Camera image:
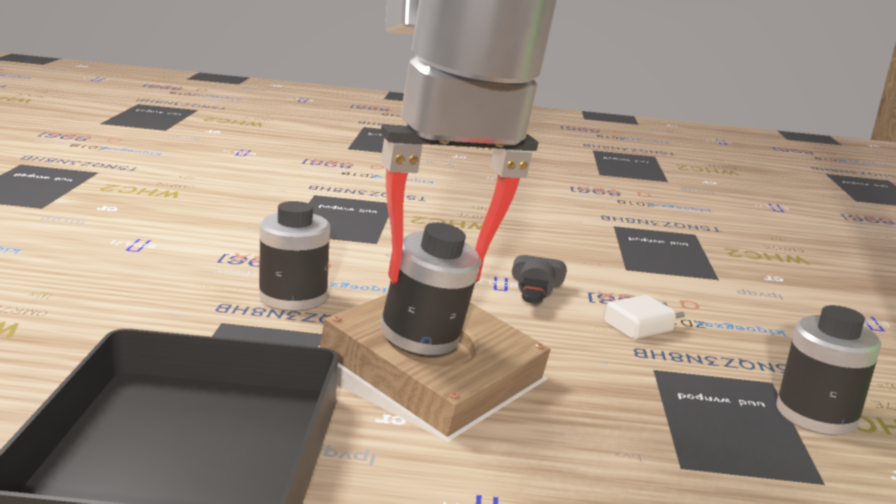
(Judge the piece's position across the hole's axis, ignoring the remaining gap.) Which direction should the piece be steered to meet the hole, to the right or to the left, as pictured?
It should be steered to the right.

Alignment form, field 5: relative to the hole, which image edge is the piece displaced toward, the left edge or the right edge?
Left edge

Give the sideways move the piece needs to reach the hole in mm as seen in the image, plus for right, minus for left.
+8.8 mm

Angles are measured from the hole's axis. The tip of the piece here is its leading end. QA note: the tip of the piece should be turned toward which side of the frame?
Right

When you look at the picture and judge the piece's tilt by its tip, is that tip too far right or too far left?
The tip is too far left.
